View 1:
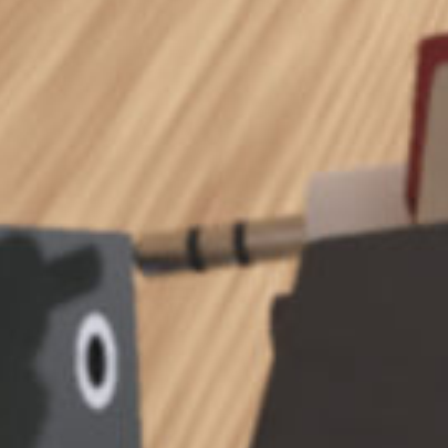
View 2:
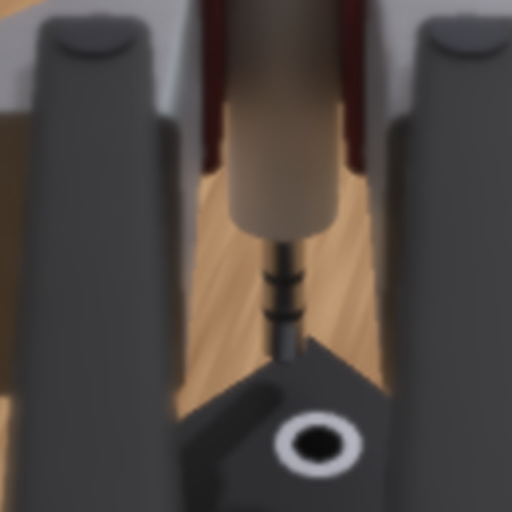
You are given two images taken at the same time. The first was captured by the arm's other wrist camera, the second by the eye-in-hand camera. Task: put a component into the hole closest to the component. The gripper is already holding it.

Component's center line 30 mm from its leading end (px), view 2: (283,31)
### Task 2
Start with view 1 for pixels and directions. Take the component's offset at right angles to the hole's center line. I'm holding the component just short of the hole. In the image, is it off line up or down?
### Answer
up
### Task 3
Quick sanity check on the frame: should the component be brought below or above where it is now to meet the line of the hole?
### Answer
Below
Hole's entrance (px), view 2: (318,444)
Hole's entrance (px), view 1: (96,361)
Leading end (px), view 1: (139,257)
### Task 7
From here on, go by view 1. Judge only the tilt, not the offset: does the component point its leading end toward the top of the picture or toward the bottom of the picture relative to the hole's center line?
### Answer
Down
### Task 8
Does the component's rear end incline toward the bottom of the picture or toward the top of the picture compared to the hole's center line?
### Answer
Up
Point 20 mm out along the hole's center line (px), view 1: (360,343)
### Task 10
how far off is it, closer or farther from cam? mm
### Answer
farther, 3 mm
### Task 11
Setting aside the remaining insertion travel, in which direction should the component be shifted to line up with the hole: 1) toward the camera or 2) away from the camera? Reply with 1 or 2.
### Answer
1
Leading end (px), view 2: (283,353)
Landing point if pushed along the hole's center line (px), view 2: (283,377)
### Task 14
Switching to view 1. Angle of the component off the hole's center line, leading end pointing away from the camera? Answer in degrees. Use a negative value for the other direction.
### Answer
-3
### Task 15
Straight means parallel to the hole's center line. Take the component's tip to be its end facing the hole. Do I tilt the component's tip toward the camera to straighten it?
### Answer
No.
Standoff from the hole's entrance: 3 mm
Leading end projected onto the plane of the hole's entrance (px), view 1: (107,259)
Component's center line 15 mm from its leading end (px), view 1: (335,231)
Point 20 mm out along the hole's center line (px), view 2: (320,242)
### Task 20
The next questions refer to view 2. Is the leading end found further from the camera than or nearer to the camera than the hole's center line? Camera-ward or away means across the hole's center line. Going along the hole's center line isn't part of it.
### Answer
Further
